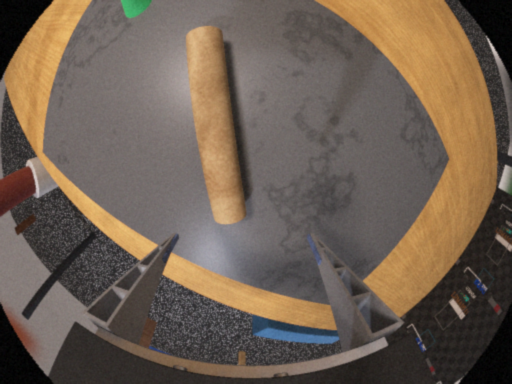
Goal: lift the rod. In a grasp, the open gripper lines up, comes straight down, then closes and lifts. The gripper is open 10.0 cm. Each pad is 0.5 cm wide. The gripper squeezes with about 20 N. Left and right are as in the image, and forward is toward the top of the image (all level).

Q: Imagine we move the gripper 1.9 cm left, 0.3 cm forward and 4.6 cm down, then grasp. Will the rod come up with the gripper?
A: Yes.

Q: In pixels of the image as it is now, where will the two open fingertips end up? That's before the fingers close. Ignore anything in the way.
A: [177, 206] and [275, 206]

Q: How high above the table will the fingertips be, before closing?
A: 1.8 cm

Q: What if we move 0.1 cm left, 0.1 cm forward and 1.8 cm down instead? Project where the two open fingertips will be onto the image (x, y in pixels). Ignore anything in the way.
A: [185, 222] and [301, 222]

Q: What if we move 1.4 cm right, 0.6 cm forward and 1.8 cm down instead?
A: [200, 217] and [318, 216]

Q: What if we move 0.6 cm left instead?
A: [172, 235] and [300, 236]

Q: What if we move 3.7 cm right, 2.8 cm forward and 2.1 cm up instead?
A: [214, 220] and [371, 215]

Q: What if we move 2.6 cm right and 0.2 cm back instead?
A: [209, 239] and [336, 235]

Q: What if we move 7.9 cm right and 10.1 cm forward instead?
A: [288, 89] and [407, 115]
